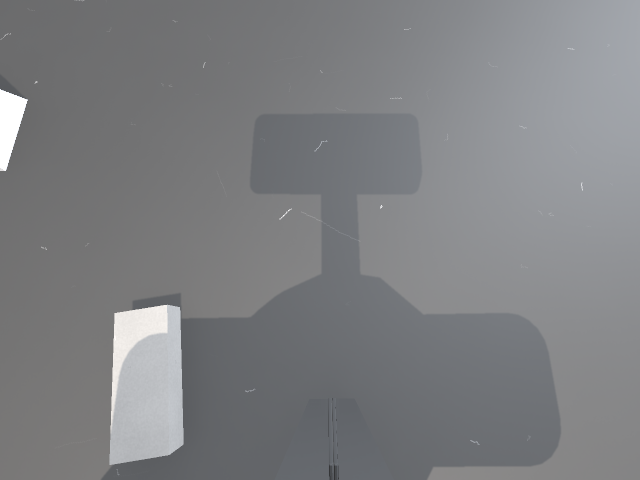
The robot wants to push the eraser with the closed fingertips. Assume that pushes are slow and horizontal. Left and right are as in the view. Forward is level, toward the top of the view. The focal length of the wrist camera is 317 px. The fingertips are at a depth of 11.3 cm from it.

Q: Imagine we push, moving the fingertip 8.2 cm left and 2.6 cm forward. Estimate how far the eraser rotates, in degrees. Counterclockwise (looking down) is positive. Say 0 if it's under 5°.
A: 46

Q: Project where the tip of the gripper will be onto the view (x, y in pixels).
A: (119, 328)

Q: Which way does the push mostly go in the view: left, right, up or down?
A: left
